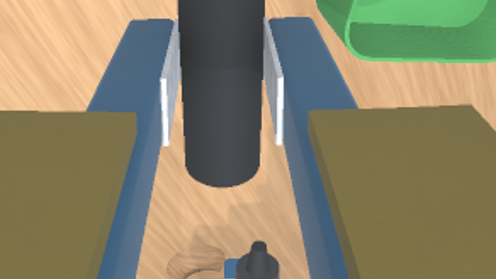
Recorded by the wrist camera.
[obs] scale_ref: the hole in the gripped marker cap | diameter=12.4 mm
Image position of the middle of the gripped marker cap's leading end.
[222, 163]

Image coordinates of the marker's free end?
[259, 245]

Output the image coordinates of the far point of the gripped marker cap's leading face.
[223, 139]

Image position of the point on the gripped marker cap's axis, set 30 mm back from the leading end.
[221, 30]

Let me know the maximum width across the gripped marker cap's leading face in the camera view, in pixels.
74 px

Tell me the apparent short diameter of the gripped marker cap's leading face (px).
49 px

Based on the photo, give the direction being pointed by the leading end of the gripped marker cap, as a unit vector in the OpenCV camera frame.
[0.03, 0.88, 0.48]

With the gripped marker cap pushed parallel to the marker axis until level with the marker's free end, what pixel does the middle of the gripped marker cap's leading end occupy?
[222, 249]

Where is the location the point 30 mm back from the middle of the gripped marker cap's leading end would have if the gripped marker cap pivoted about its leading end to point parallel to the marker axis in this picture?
[221, 30]

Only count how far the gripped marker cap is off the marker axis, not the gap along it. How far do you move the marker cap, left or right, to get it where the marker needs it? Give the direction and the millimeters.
8.0 mm right

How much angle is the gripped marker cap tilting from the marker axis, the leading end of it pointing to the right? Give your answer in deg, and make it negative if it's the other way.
0

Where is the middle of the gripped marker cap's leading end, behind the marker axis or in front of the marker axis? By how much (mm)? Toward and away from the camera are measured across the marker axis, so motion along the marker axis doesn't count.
In front, 1.3 mm
